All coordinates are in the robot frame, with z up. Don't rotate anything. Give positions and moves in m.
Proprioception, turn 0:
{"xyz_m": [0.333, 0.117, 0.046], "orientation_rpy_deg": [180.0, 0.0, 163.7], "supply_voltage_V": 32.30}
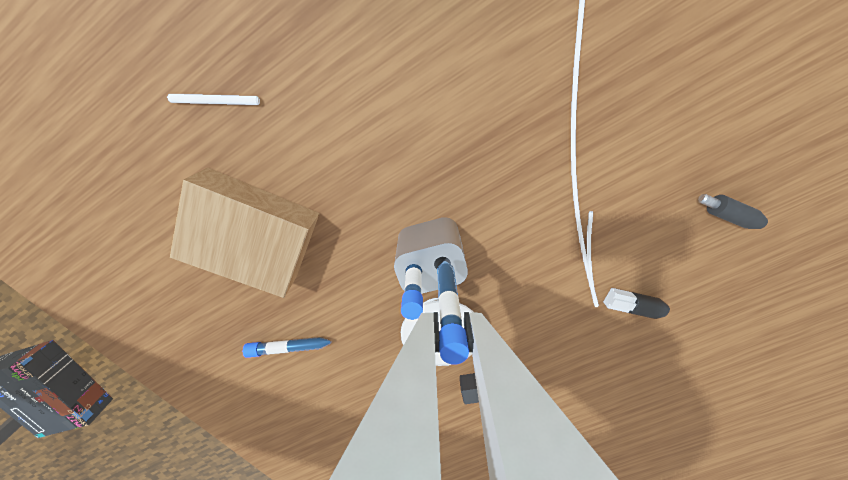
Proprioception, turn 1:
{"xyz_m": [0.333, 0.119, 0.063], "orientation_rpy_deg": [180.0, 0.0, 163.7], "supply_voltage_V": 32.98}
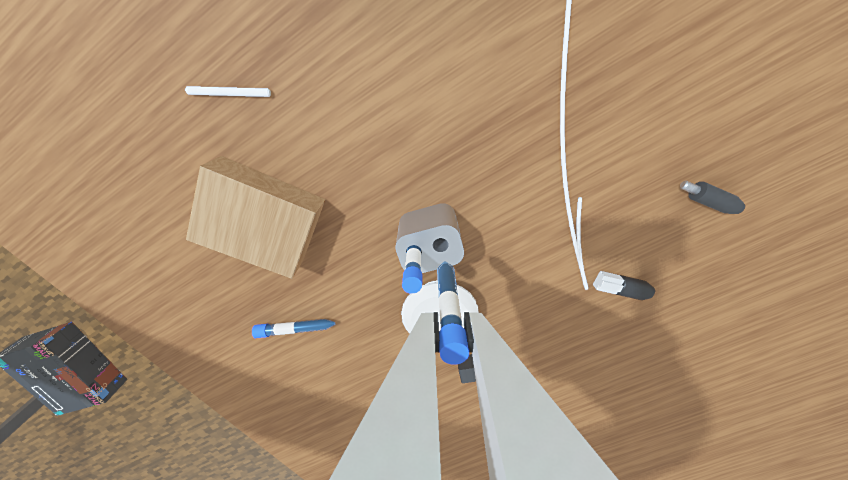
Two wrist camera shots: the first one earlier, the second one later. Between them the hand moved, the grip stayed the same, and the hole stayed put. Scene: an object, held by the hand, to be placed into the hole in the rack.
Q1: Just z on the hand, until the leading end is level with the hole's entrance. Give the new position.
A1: [0.333, 0.119, 0.034]
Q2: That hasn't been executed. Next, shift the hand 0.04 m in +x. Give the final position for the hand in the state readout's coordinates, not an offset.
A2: [0.373, 0.119, 0.063]
